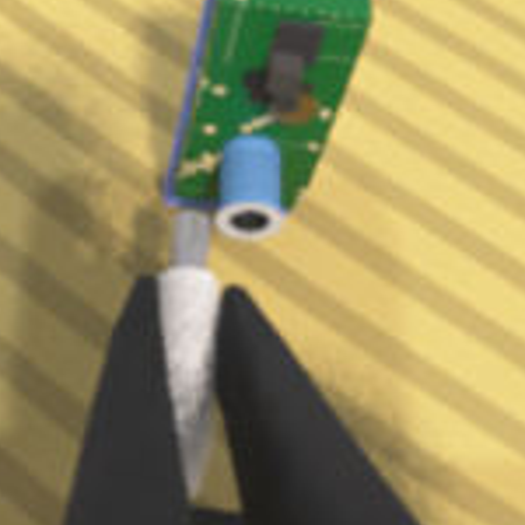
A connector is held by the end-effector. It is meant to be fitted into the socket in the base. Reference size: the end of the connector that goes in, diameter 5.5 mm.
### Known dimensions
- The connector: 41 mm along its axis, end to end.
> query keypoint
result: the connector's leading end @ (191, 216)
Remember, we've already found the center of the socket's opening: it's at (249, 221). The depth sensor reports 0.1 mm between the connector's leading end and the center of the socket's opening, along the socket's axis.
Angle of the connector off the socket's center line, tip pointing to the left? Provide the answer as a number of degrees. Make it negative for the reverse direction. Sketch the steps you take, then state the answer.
Tip at (191, 216)
30 mm back along its center line: (179, 412)
If it were straight, that would be at (179, 412)
The difference has a component of 0.0 px to the right
At about 8.04 px/mm, that's 0.0 / 8.04 = 0.0 mm
Its rear end leans asin(0.0 / 30) = 0° that way
Final answer: 0
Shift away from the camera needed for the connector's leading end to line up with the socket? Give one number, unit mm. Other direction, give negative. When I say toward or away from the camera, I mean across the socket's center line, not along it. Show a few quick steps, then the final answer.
Tip at (191, 216), socket at (249, 221)
Gap along the axis ≈ 0.1 mm
Pushed straight in, it lands at (191, 215)
Its miss has a component of 4.7 px nearer to the camera
Scale that way ≈ 3.82 px/mm
Offset = 4.7 / 3.82 = 1.2 mm
Final answer: 1.2
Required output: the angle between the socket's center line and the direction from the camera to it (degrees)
57
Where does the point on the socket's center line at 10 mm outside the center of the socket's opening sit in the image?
(248, 282)
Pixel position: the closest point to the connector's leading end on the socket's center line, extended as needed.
(249, 222)
